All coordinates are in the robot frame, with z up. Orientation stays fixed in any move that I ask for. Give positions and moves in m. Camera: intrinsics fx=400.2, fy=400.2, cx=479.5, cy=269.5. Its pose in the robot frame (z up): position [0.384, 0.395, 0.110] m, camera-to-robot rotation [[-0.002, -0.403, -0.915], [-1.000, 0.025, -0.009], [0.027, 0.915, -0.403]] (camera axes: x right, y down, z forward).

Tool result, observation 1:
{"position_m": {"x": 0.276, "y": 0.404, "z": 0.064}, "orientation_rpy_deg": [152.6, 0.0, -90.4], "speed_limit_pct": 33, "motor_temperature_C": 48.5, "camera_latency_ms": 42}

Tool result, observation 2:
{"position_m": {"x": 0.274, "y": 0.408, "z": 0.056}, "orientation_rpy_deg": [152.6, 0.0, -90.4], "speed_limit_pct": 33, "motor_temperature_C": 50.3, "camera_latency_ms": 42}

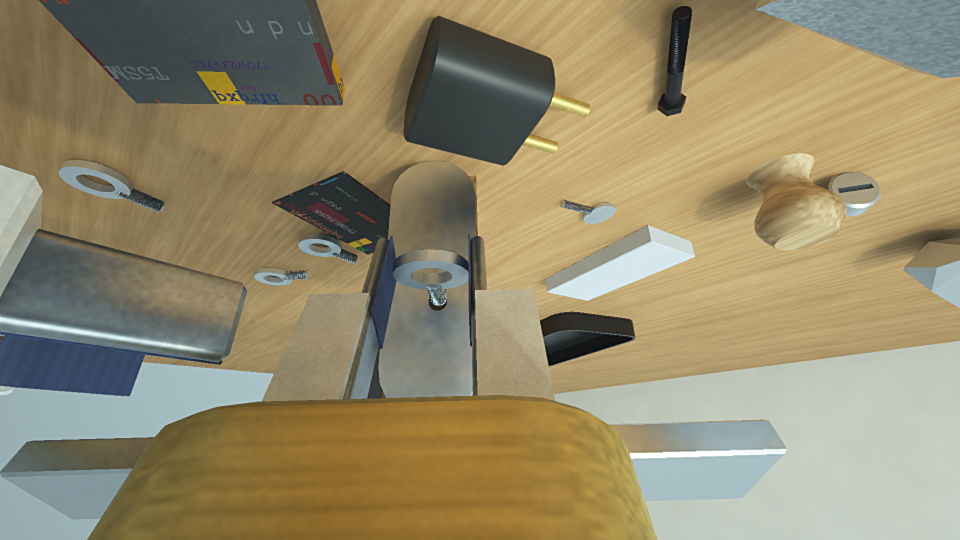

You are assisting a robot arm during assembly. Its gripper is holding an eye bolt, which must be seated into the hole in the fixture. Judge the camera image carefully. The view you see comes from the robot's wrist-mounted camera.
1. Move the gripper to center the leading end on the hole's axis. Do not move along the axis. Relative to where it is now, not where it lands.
{"x": 0.000, "y": 0.000, "z": 0.001}
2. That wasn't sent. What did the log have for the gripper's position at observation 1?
{"x": 0.276, "y": 0.404, "z": 0.064}
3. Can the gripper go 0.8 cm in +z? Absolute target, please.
{"x": 0.274, "y": 0.408, "z": 0.064}
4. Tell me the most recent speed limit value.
33%
